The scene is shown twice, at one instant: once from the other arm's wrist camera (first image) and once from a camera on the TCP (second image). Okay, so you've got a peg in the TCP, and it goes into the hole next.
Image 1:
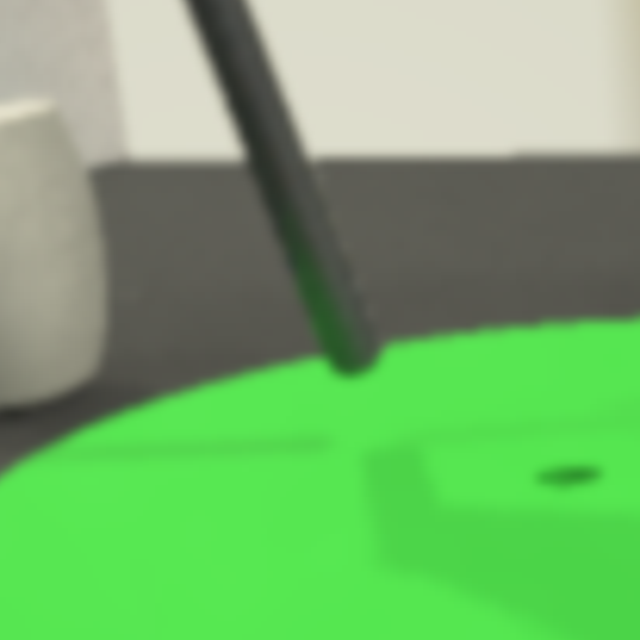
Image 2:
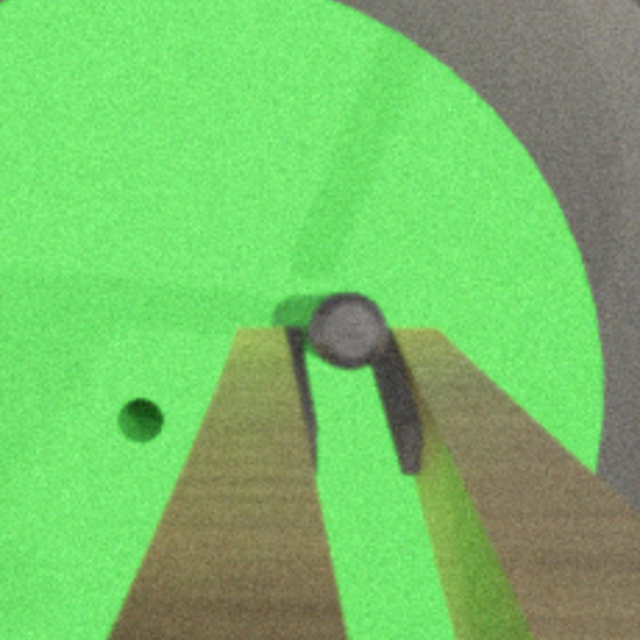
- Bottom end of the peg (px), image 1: x=360, y=370
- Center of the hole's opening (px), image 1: x=568, y=475
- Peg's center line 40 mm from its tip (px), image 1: x=239, y=61
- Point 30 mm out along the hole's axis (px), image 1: x=548, y=212
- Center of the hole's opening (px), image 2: x=140, y=420
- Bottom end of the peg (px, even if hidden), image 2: x=295, y=319
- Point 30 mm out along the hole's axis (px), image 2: x=130, y=499
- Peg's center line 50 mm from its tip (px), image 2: x=326, y=326
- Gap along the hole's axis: 9.6 mm
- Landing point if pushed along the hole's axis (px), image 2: x=290, y=303
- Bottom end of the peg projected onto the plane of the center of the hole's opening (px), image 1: x=368, y=444

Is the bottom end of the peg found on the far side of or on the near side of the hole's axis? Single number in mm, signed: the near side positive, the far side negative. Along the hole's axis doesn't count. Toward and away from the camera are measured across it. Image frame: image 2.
17.9

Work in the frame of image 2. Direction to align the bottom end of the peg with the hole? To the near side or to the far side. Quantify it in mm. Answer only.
Far side, 17.9 mm

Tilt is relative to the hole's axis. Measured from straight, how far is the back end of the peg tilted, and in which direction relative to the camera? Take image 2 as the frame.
15°, toward the camera

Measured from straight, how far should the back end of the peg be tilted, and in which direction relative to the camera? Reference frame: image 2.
15°, away from the camera

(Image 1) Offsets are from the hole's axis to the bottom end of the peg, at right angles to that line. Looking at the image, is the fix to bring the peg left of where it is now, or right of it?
The fix is to bring it right.
